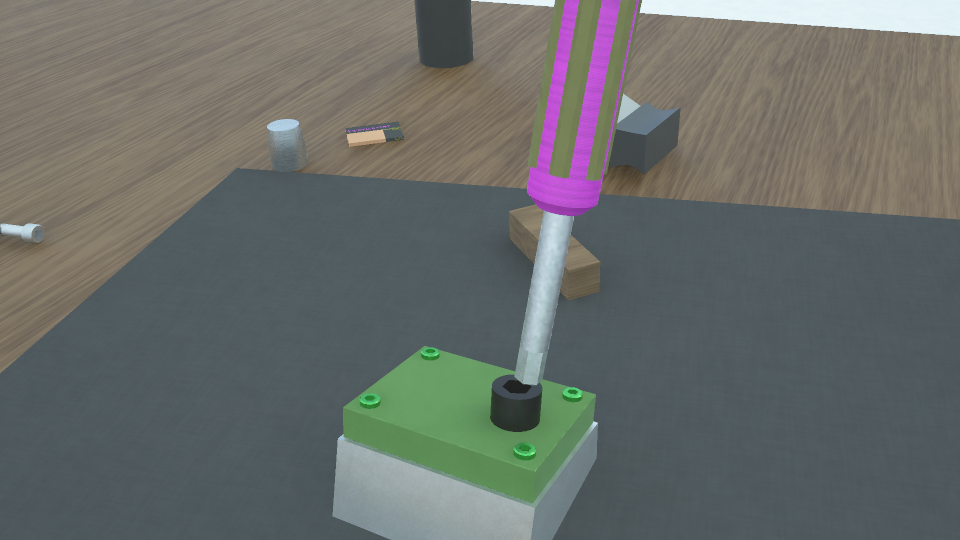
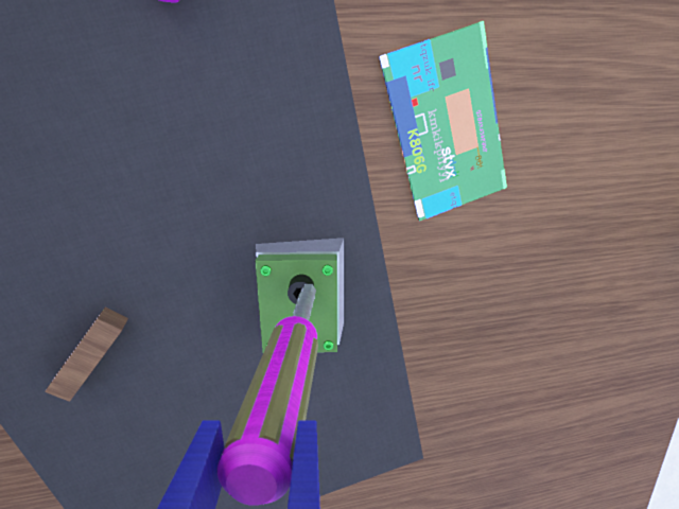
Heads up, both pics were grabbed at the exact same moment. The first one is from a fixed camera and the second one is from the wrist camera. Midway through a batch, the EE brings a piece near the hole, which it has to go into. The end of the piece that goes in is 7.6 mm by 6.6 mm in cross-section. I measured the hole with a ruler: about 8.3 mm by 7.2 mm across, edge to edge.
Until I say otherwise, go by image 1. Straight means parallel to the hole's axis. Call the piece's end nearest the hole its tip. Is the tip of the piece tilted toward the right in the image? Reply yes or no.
no
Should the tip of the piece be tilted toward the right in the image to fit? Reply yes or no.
yes
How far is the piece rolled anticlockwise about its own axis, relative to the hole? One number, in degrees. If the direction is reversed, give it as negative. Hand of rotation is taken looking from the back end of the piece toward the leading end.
0.0
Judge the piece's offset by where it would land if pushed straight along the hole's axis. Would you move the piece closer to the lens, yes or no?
No
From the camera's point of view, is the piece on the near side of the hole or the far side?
The near side.
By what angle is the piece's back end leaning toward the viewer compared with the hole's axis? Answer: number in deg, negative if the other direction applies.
-1.0
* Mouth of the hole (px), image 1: (517, 386)
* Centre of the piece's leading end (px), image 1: (528, 379)
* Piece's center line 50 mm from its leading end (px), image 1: (561, 201)
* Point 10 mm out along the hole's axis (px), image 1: (519, 354)
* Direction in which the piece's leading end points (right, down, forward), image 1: [-0.14, 0.92, 0.36]
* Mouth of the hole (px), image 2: (300, 293)
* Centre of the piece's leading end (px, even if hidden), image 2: (308, 289)
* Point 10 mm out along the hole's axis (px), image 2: (299, 302)
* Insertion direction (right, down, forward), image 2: [-0.02, -0.36, 0.93]
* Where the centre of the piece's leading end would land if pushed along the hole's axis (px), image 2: (309, 284)
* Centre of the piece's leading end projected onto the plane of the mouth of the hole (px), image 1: (526, 399)
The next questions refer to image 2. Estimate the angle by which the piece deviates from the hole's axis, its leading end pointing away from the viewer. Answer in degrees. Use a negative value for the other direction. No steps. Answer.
4.3
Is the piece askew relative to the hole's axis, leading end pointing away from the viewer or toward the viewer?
Away
